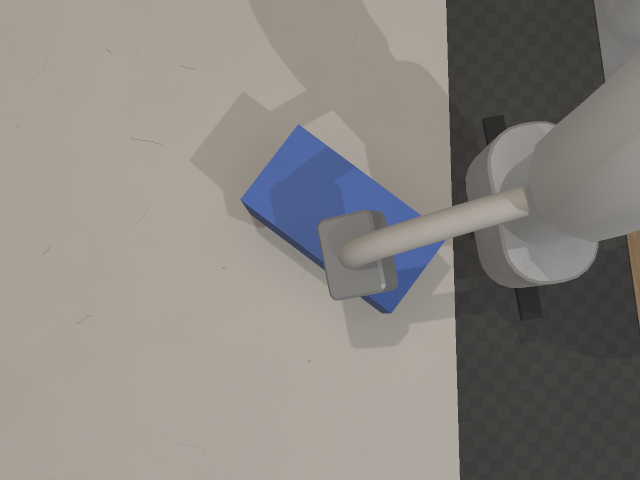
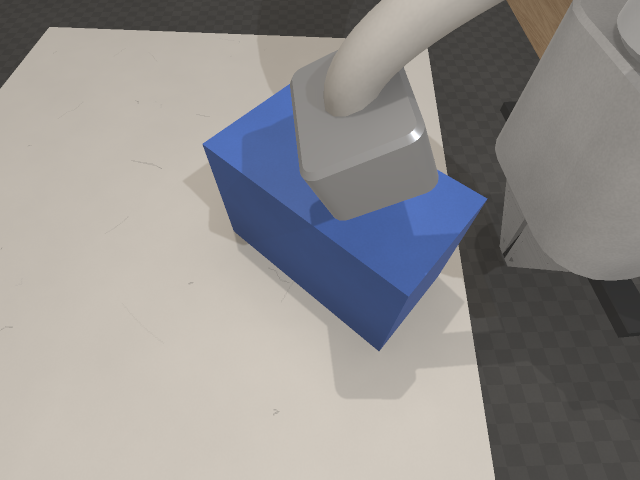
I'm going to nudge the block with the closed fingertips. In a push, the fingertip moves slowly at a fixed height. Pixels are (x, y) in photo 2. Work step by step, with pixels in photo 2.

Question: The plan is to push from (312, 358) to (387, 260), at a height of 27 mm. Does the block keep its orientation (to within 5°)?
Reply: Center of mass: (334, 218)
Looking along the push, its line passes 32 mm right of the center of mass.
Pushing on the right turns it counterclockwise.
Answer: No
